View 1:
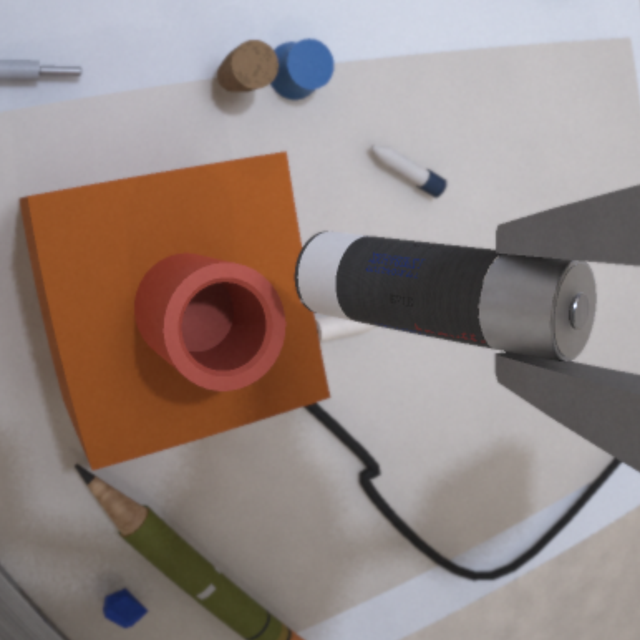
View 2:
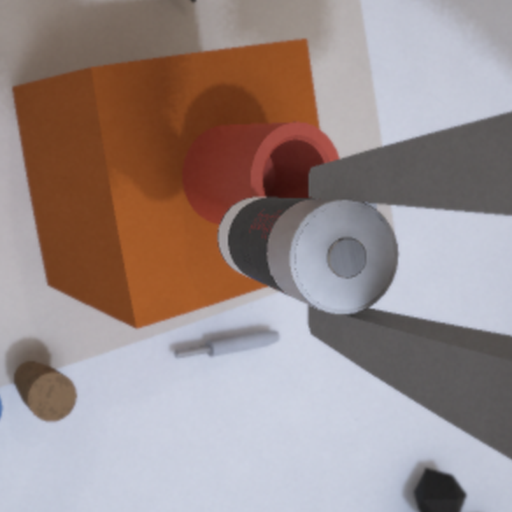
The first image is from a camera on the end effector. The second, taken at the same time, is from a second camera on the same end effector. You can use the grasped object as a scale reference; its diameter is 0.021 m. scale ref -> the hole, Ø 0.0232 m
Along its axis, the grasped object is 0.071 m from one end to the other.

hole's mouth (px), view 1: [226, 327]
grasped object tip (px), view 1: [323, 272]
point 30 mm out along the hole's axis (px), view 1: [267, 347]
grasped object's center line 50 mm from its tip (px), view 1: [491, 298]
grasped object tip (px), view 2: [256, 236]
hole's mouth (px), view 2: [298, 179]
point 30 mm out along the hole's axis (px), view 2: [366, 183]
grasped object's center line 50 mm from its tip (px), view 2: [312, 249]
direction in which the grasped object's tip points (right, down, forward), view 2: [-0.27, 0.06, 0.96]
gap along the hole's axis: 12 mm
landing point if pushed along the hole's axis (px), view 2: [232, 232]
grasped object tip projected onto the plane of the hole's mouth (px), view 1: [304, 268]

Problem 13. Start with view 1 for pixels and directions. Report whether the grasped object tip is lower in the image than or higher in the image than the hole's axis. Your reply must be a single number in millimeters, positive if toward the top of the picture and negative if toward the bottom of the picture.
21

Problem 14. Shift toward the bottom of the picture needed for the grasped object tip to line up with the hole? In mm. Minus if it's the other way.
21

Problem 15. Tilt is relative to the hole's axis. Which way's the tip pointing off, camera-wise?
Toward the camera.

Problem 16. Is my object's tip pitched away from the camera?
No.

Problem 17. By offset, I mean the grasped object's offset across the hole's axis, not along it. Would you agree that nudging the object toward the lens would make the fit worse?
No
